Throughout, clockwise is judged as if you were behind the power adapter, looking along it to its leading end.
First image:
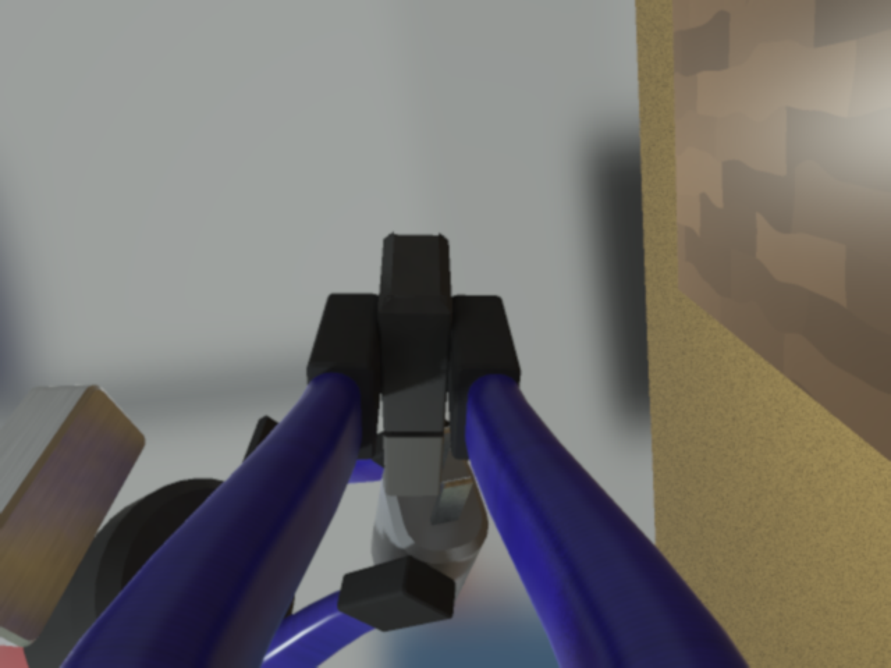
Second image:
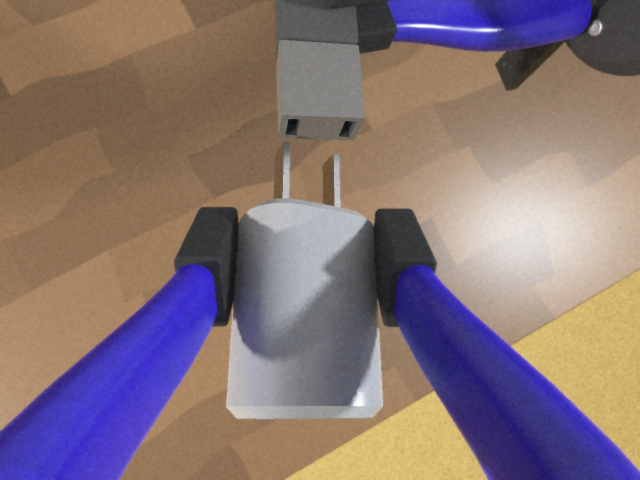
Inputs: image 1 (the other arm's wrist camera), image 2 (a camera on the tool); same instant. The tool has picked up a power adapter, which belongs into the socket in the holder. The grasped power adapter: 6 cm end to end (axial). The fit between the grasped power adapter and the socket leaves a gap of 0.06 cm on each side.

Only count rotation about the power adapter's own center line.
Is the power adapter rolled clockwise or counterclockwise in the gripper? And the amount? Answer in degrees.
23° clockwise
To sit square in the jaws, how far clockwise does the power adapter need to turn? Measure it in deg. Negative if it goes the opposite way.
-23
